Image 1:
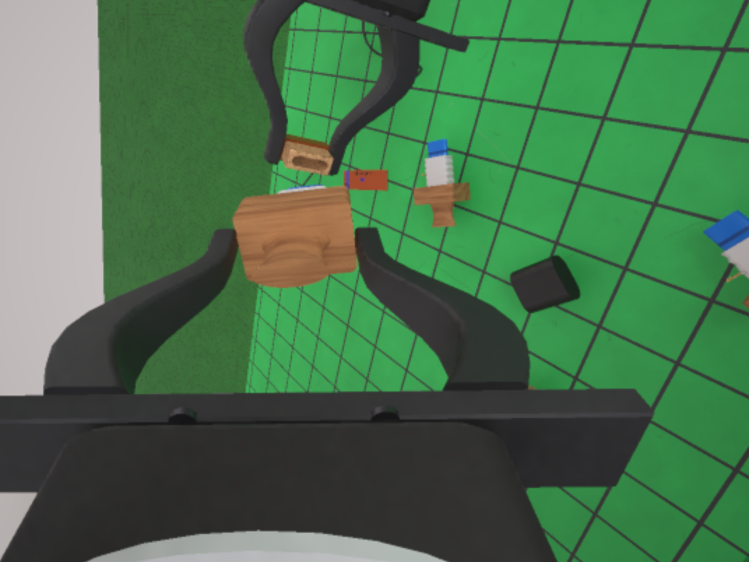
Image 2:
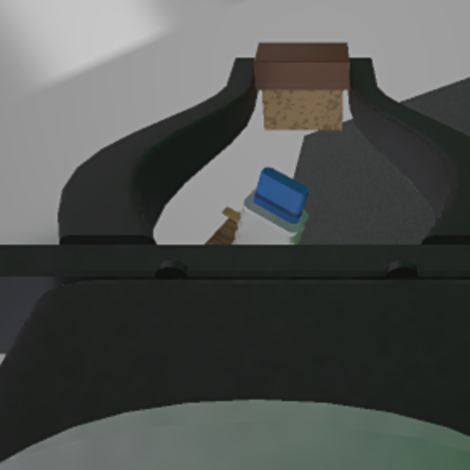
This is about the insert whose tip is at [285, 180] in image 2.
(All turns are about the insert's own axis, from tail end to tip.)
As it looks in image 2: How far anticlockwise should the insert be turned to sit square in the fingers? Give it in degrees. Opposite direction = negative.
7.7
